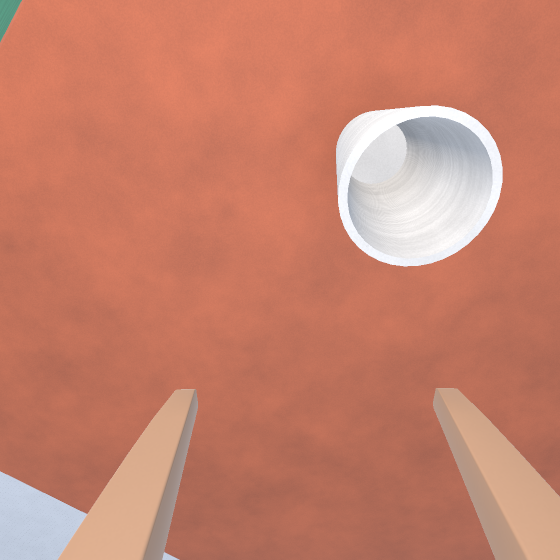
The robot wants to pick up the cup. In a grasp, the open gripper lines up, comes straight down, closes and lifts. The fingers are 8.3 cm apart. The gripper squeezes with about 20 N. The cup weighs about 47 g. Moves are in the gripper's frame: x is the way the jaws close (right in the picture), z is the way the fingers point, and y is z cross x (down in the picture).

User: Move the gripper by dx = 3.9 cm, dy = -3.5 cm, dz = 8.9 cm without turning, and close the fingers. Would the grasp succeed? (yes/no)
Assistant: no
